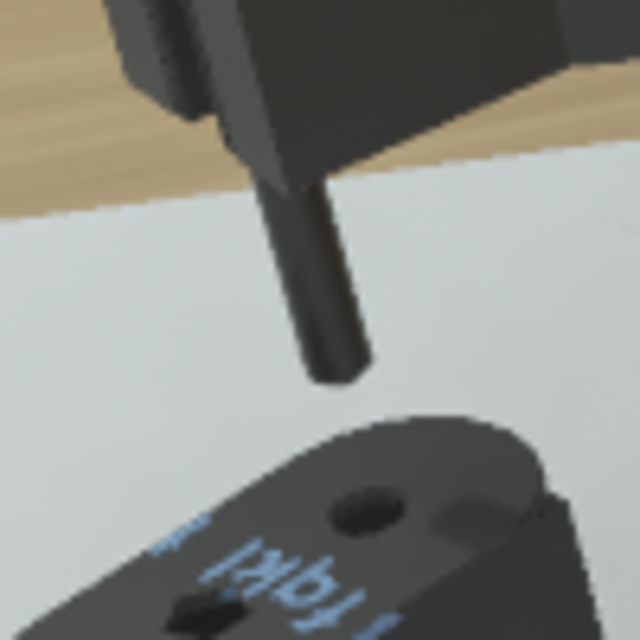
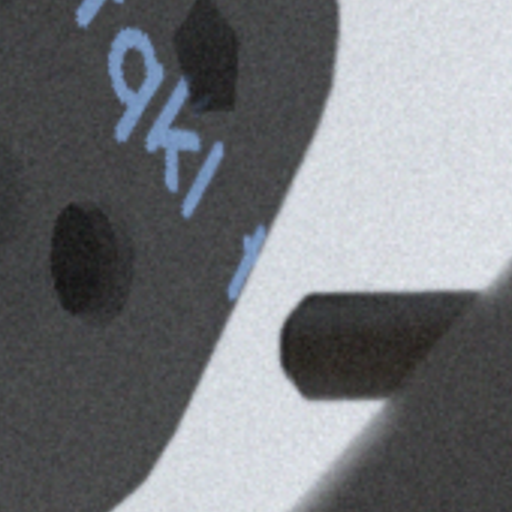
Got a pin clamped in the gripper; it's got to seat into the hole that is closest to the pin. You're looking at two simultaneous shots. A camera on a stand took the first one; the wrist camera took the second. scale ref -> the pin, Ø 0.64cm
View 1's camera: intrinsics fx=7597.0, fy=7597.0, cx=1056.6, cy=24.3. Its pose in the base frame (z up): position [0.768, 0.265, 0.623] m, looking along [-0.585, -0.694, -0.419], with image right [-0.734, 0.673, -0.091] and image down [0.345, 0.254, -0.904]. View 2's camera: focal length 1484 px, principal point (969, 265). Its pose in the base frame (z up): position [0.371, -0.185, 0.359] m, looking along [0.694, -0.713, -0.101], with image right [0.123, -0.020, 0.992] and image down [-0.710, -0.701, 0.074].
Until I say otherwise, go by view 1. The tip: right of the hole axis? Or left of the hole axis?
right
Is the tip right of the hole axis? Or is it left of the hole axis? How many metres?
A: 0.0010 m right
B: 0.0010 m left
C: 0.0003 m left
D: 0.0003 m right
A
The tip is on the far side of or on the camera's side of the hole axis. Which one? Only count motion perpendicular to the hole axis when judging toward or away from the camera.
far side
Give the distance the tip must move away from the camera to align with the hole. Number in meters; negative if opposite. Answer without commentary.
-0.0053
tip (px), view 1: (342, 374)
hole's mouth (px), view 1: (368, 510)
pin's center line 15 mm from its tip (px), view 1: (303, 236)
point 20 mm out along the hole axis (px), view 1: (318, 327)
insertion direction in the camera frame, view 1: [0.18, 0.85, 0.49]
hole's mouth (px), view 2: (94, 258)
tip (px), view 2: (295, 347)
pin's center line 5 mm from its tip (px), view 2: (381, 345)
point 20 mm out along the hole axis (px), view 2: (437, 252)
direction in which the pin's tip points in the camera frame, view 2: [-1.00, 0.02, 0.01]
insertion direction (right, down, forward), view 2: [-1.00, 0.02, 0.01]
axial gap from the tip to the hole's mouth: 0.0114 m
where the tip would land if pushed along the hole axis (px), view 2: (100, 350)
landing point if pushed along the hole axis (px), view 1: (370, 478)
